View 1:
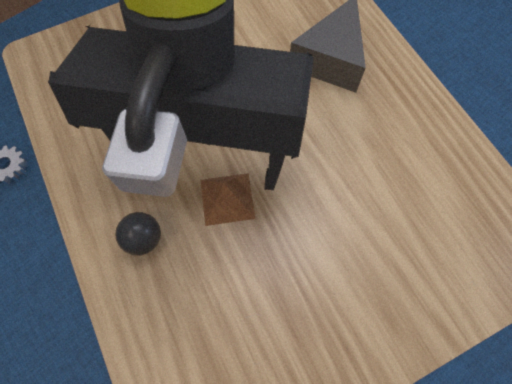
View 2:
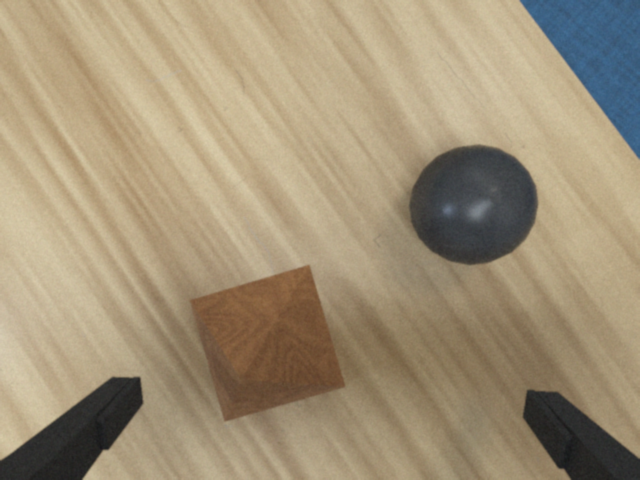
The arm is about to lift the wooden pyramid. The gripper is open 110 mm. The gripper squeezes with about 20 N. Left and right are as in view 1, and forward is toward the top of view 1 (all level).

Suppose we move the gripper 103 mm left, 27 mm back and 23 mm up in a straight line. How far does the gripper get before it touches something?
About 31 mm
